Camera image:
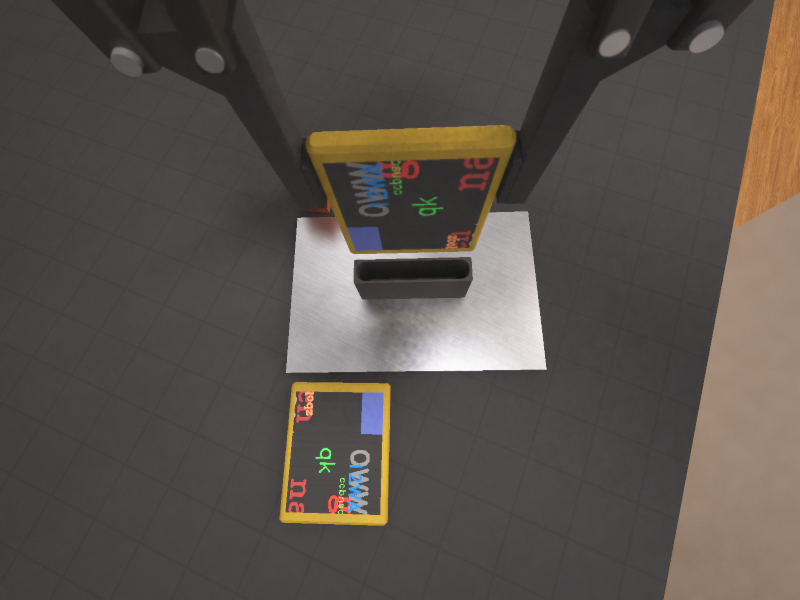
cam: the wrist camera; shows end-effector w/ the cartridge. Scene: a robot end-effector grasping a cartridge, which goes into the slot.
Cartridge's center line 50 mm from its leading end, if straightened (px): [410, 178]
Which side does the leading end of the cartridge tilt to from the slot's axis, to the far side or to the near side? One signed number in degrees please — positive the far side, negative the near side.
0
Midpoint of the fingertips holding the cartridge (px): [411, 193]
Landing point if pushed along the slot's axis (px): [412, 270]
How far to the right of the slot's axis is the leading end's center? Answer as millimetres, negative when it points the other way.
0
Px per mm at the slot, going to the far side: 1.8
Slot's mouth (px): [412, 270]
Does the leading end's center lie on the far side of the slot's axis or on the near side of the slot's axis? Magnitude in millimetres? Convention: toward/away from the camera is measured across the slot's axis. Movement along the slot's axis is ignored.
0 mm
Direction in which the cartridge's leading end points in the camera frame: [0.04, 0.27, 0.96]
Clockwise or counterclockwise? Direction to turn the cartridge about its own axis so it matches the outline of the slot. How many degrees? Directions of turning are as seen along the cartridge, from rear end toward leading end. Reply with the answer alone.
0°
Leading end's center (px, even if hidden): [412, 246]
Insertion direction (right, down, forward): [0.04, 0.27, 0.96]
